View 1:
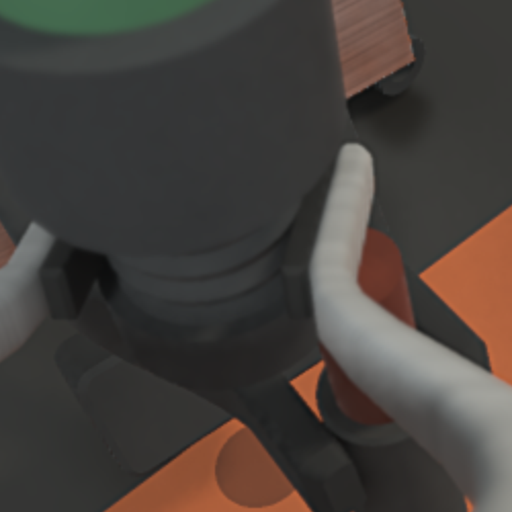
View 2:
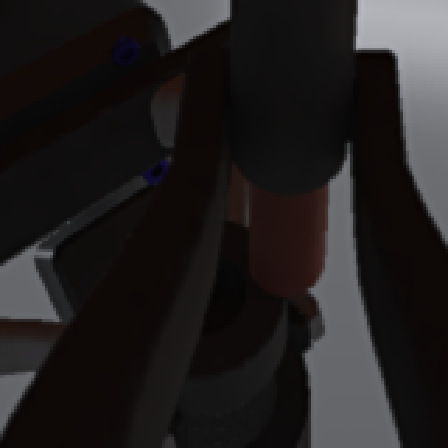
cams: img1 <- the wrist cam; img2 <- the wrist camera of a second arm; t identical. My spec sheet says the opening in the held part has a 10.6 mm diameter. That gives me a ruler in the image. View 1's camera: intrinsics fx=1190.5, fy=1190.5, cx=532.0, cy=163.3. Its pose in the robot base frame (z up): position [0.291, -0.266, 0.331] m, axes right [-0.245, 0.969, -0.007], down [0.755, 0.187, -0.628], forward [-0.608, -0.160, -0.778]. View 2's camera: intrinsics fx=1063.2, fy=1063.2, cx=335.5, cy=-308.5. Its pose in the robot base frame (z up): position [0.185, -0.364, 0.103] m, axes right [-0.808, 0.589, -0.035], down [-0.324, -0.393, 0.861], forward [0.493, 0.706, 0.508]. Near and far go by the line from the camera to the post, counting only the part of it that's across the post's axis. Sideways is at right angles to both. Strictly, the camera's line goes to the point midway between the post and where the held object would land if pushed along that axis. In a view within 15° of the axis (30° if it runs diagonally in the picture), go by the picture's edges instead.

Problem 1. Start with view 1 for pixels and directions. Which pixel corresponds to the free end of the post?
(349, 268)

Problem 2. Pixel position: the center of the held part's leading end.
(231, 294)

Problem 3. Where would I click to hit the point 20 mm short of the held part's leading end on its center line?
(187, 154)

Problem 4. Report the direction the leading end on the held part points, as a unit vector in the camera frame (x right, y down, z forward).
[-0.02, 0.65, 0.76]

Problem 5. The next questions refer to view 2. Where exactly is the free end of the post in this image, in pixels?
(287, 259)

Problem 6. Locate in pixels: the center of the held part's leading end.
(204, 293)

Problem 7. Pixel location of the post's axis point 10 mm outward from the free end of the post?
(285, 305)

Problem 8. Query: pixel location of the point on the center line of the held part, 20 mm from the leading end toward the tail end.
(213, 377)

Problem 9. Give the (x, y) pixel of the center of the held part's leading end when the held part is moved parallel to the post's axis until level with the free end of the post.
(204, 290)

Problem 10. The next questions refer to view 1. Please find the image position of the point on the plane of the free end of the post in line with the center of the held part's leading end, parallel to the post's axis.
(233, 298)

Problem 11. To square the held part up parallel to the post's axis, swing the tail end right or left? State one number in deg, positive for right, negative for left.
-3

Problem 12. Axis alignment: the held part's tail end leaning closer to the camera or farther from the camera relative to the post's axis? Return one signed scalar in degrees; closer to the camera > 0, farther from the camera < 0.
1

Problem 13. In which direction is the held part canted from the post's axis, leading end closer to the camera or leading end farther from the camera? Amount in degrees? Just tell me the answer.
1° farther

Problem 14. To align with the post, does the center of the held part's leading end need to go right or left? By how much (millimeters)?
11.1 mm right

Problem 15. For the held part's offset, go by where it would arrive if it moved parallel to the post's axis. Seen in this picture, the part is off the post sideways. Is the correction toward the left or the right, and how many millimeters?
Toward the right, 11.1 mm

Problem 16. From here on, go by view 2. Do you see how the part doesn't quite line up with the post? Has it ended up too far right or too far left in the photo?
It's ended up too far left.

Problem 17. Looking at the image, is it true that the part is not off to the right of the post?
Yes
